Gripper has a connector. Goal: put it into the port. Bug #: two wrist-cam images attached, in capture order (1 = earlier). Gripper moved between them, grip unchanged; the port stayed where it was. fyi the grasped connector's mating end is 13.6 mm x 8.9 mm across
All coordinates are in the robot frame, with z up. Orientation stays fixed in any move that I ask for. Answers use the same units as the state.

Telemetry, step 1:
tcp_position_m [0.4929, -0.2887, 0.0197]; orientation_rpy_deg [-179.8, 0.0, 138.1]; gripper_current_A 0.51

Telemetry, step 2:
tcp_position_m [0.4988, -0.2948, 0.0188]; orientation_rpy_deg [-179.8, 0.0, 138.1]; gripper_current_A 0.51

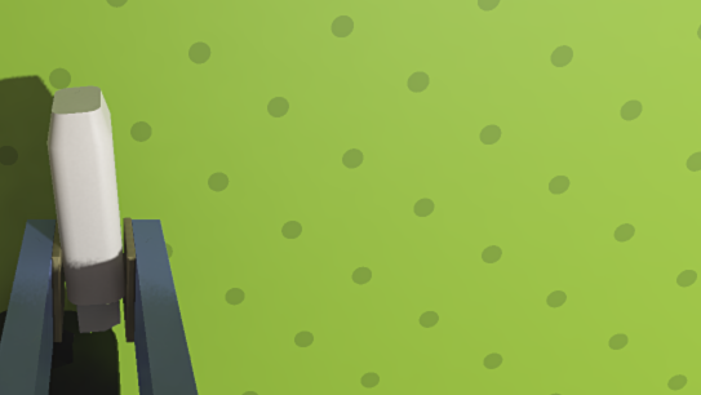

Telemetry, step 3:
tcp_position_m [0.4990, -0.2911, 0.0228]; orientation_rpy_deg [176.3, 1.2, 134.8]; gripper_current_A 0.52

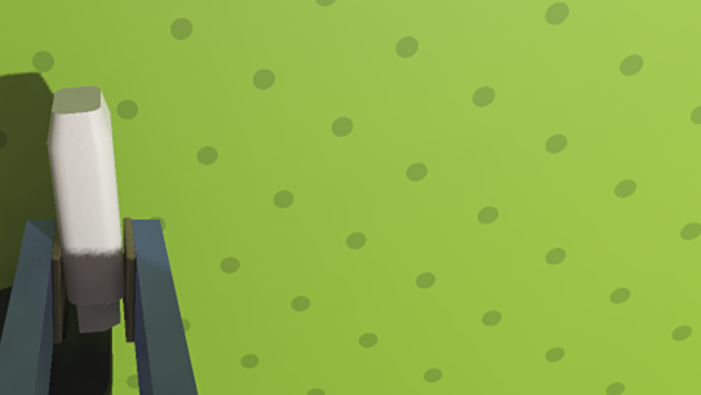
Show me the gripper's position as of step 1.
[0.4929, -0.2887, 0.0197]
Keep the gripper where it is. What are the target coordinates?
[0.4990, -0.2911, 0.0228]
